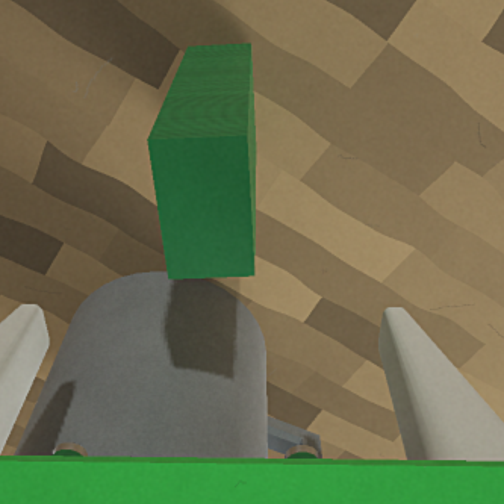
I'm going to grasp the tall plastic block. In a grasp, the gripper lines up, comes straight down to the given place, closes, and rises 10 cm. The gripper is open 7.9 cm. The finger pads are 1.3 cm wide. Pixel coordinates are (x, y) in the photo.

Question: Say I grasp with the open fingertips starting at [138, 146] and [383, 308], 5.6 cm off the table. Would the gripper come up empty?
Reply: Yes
